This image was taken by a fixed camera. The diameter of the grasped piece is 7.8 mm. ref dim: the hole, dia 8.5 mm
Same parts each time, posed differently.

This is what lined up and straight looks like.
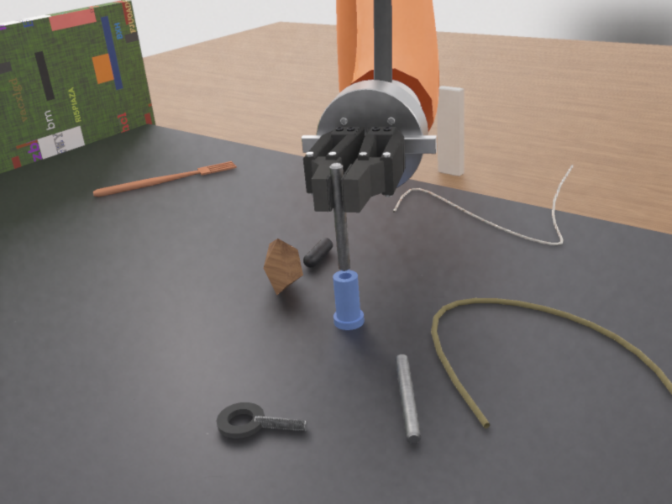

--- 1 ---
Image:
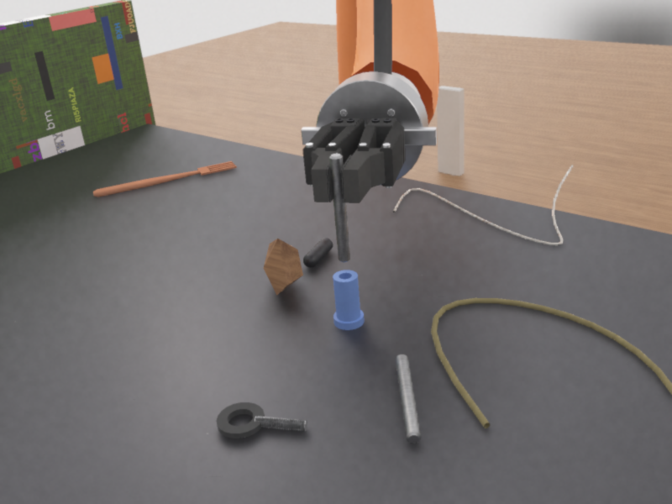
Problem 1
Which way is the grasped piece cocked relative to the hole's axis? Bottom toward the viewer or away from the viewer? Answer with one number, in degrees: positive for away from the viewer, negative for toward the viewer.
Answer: 0.0
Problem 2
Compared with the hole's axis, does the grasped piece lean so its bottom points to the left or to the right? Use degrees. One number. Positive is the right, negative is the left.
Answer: 0.0
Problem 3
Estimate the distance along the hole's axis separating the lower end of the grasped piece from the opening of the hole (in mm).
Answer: 11 mm
